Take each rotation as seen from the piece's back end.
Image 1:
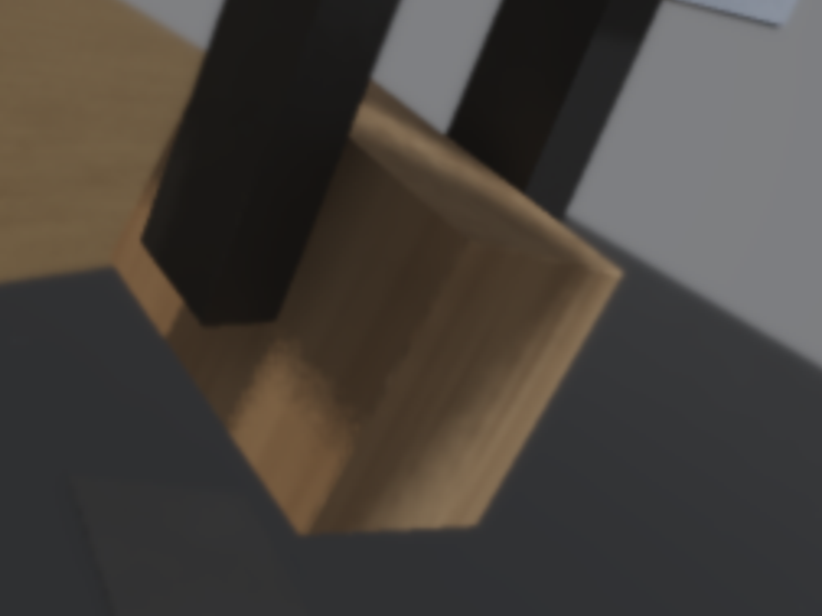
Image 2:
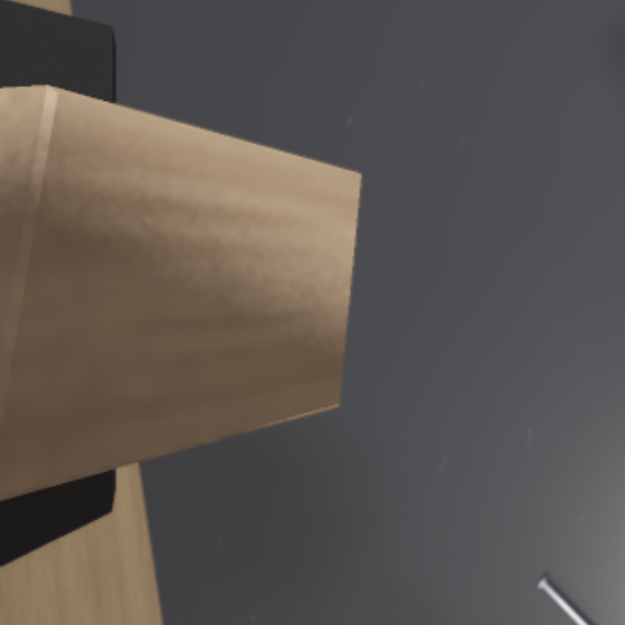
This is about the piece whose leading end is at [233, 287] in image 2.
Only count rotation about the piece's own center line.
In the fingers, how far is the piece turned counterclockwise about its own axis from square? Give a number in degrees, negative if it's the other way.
9
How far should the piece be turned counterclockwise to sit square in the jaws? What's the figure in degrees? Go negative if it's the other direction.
-9
